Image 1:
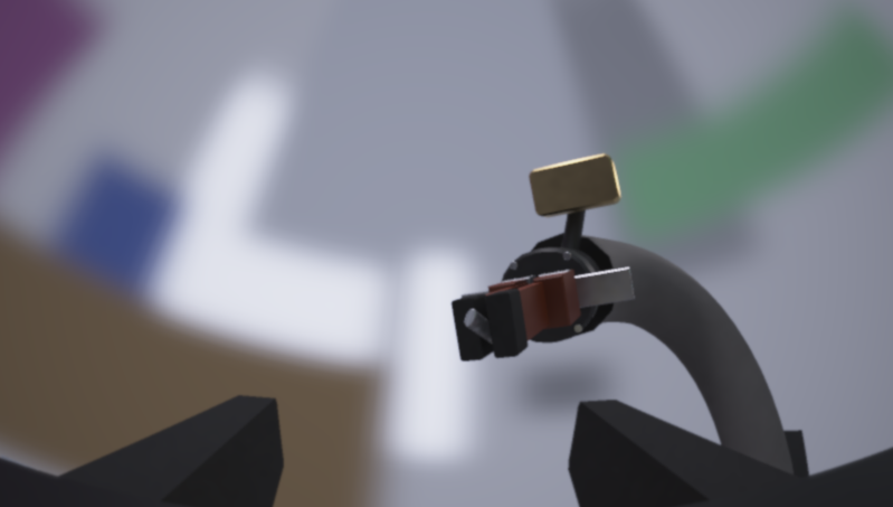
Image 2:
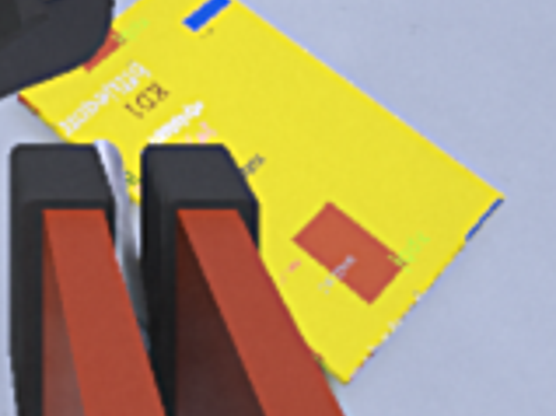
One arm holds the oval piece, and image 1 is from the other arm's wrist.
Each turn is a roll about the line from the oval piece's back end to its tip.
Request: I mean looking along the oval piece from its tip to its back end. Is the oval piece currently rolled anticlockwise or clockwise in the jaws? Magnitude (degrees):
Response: Clockwise, 20 degrees
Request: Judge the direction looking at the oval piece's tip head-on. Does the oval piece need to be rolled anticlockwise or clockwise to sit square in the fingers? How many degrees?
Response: Anticlockwise, 20 degrees
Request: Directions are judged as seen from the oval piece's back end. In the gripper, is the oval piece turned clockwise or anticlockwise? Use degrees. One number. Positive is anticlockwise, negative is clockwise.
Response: 20
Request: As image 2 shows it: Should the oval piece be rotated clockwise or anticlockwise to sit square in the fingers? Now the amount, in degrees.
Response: Clockwise, 20 degrees
